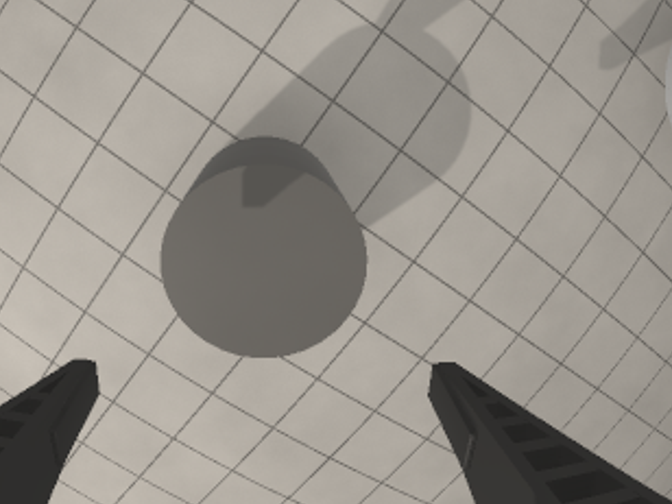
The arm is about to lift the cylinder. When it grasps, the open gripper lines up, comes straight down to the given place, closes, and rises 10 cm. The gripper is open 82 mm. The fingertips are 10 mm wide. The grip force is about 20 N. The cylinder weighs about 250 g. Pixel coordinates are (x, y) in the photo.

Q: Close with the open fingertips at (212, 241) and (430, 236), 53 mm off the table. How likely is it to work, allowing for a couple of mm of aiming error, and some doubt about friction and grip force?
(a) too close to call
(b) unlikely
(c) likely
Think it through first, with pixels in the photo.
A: Way in: a finger hits the cylinder at (201, 250).
Answer: b
